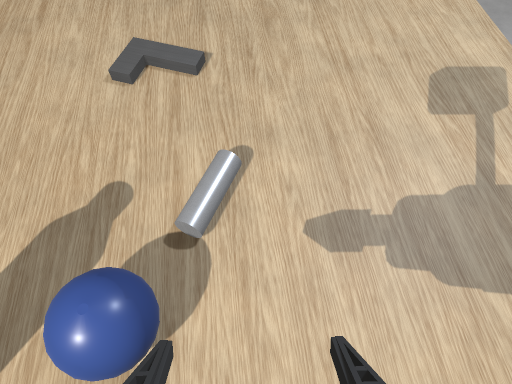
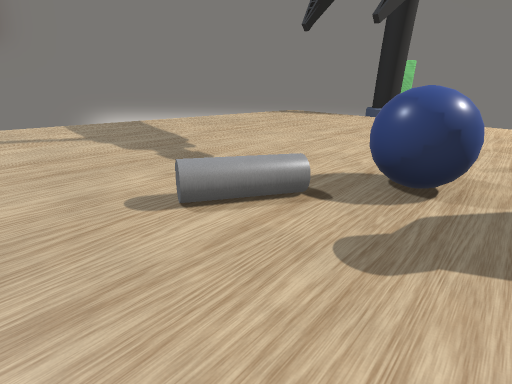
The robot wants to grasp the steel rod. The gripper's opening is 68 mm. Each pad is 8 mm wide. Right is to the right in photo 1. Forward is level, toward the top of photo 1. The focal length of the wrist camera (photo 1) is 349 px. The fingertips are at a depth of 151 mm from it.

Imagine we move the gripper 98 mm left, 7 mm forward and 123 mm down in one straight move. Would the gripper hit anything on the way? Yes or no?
Yes

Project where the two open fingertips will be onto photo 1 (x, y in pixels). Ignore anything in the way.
(74, 360) and (166, 358)
